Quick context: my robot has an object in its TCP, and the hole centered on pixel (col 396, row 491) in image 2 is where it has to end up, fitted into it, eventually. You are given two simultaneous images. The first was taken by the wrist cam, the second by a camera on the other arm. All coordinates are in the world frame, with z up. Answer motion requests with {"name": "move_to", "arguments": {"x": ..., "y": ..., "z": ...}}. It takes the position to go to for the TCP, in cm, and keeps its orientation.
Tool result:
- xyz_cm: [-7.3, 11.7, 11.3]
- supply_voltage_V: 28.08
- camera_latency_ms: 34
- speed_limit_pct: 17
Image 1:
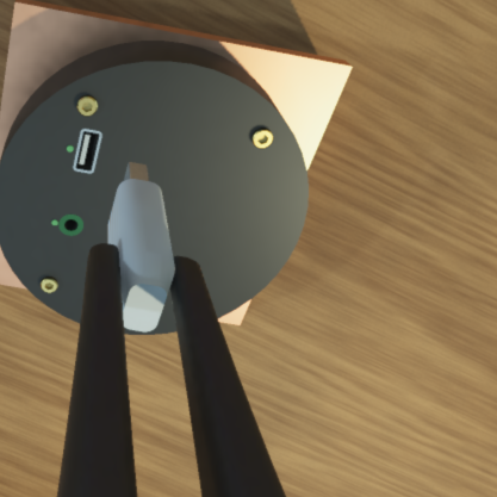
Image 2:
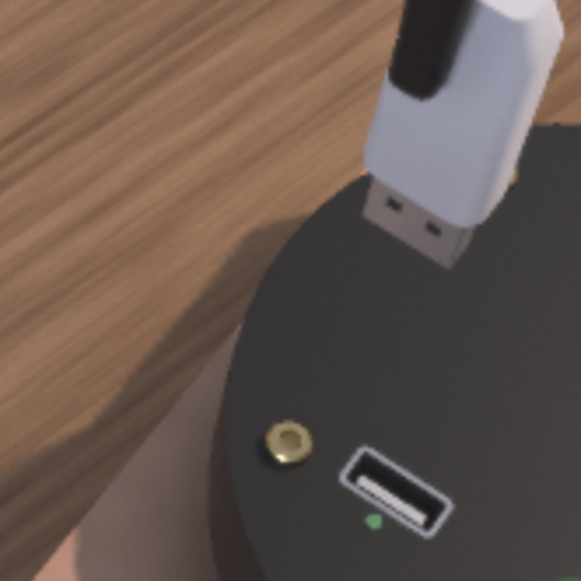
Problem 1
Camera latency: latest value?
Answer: 34 ms
